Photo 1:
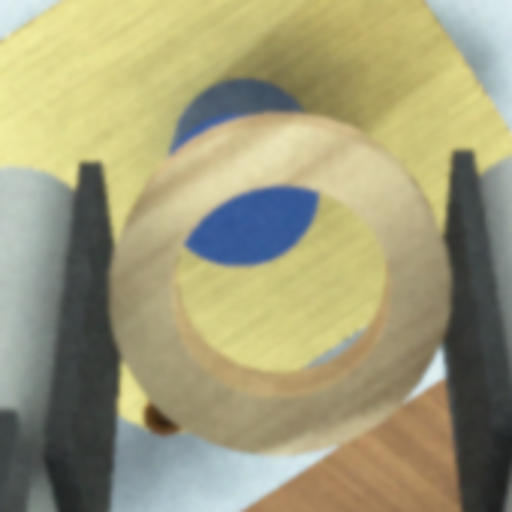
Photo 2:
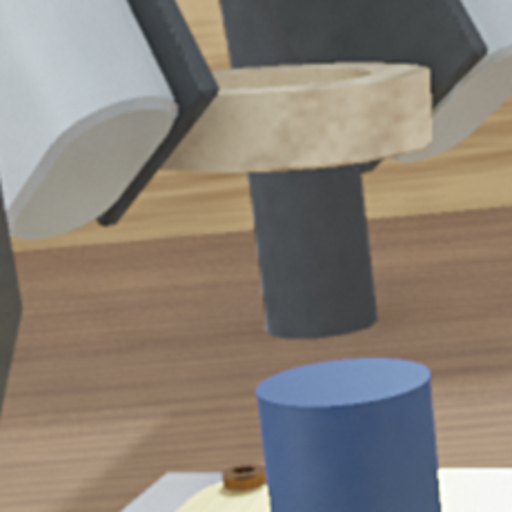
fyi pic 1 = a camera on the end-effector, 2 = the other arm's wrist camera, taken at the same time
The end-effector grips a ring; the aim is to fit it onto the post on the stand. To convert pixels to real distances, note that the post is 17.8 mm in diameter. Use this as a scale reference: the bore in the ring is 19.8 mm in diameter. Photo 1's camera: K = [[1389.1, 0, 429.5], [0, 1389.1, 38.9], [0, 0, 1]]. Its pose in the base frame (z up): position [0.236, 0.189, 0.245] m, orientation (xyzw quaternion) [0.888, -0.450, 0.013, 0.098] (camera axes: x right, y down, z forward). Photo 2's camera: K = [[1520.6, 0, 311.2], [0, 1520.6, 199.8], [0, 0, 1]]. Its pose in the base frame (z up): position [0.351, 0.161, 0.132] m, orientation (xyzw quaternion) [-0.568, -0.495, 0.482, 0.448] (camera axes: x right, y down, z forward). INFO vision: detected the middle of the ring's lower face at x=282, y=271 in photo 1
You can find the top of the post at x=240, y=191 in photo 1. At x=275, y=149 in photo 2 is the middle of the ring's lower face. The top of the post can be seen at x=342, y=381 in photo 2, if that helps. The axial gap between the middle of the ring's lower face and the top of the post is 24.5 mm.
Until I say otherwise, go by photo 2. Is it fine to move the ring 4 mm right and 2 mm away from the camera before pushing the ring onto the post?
Not yet. Tilt the ring's tail end 3 degrees left, pivoting on its leading end. Then make that move, and slide it straight on.
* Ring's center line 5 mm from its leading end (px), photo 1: x=282, y=286
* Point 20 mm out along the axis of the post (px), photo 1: x=235, y=246
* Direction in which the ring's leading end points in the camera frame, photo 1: [-0.09, -0.11, 0.99]
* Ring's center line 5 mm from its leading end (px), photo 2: x=272, y=98
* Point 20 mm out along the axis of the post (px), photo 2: x=322, y=187
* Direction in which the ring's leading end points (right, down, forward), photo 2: [0.06, 0.99, 0.16]
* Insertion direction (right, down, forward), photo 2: [0.10, 0.99, 0.13]
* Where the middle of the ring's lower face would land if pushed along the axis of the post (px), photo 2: x=301, y=390
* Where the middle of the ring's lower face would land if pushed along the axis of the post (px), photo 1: x=281, y=200
